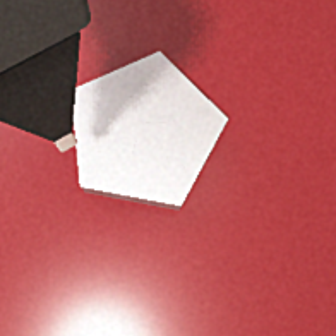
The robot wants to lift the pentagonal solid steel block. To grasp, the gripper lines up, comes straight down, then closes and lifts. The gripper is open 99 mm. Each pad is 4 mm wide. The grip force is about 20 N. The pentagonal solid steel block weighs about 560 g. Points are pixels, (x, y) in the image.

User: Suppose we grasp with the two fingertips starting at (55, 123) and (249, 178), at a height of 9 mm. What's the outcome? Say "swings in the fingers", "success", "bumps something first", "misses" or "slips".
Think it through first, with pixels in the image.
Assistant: Way in: clear.
The fingers overlap it by 10 mm from their tips.
Width at the pads: 65 mm
Once gripped, the pads press on it about 20° from head-on.
Weight: about 560 g
Center of mass: (144, 134), 7 mm horizontally from the middle of where it's gripped
The pads can hold that.
Answer: success
